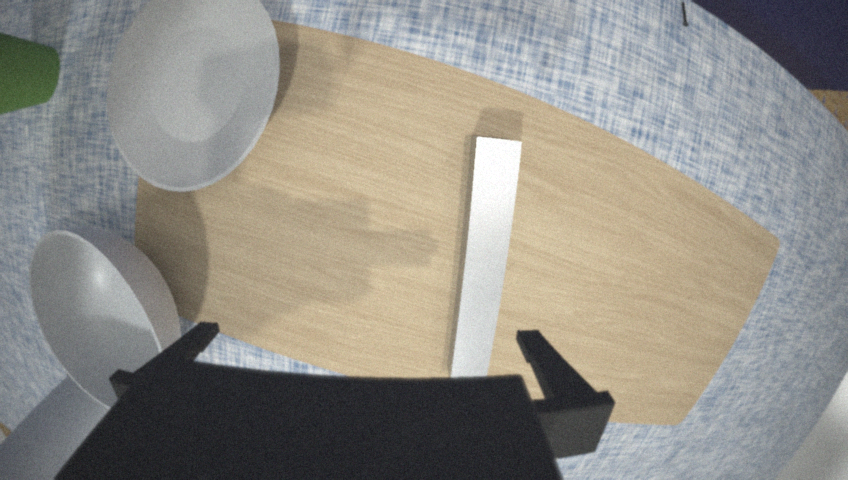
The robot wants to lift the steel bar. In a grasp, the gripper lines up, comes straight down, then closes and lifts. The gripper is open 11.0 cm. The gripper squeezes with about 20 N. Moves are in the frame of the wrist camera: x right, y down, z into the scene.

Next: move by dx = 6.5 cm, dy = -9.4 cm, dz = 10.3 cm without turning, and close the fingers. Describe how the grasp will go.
It swings in the fingers, since they grip too far from its center of mass.

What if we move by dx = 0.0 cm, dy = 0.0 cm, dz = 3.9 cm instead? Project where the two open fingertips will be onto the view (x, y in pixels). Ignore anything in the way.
[261, 308] and [495, 313]

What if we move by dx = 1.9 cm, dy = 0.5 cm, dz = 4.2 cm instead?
[299, 320] and [532, 321]
